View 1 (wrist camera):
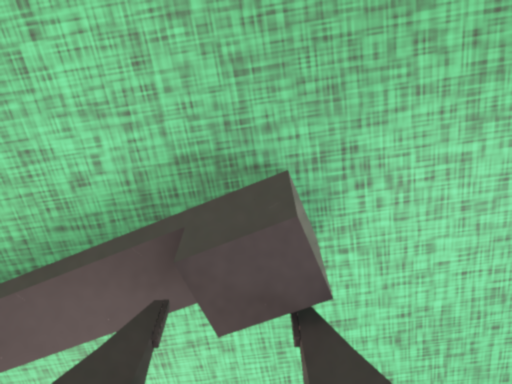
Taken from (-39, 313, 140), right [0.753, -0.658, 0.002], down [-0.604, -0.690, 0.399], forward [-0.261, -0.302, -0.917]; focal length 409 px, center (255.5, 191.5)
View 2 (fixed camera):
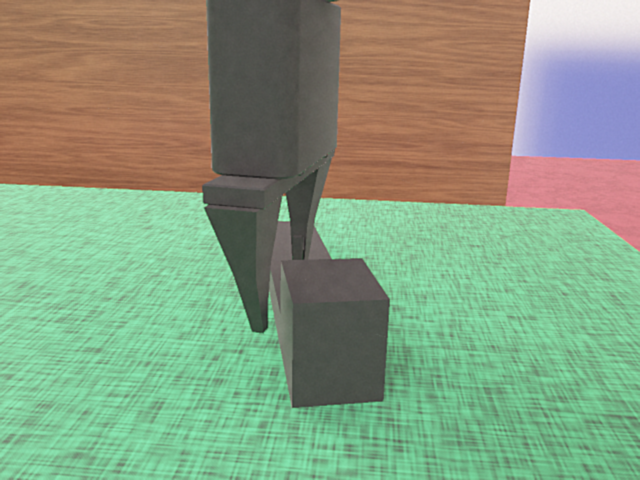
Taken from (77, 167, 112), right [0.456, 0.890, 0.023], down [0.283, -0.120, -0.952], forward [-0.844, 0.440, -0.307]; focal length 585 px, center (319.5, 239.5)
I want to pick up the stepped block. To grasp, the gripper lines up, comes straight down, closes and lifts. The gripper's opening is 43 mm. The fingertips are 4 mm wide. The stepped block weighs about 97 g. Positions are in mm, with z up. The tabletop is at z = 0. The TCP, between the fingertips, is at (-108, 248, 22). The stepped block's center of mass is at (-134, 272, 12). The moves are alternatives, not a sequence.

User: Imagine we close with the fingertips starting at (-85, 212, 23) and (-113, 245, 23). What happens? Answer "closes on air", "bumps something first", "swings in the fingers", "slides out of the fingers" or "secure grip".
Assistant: closes on air

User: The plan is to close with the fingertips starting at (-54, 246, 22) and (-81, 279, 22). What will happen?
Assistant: It slips out as the fingers close.

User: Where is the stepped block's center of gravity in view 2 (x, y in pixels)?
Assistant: (310, 291)
